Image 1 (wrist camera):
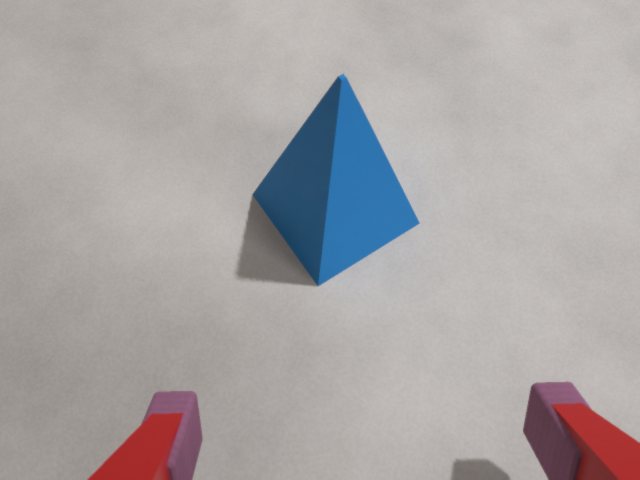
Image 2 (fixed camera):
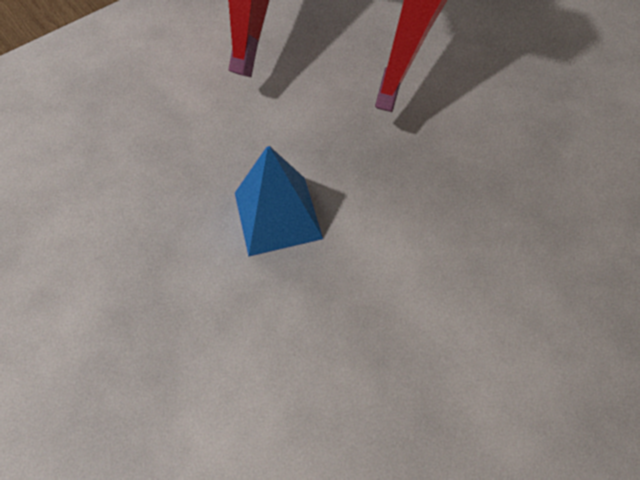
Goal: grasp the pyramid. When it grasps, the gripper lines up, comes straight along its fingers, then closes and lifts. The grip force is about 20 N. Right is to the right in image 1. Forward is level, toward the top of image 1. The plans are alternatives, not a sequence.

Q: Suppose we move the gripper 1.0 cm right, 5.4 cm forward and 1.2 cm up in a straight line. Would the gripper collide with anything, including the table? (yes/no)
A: no

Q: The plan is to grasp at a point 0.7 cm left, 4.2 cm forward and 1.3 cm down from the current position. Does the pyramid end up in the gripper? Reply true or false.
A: false

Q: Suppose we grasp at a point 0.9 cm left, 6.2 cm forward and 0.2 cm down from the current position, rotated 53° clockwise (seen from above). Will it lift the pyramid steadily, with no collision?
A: Yes.

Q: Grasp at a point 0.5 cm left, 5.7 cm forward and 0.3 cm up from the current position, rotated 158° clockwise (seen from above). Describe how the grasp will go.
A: It's held firmly, and lifts cleanly.

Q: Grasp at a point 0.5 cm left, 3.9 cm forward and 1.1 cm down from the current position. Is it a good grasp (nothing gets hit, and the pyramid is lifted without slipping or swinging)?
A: No

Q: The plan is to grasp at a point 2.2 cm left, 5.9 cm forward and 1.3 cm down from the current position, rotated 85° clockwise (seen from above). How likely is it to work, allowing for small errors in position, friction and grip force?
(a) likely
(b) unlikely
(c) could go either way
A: b
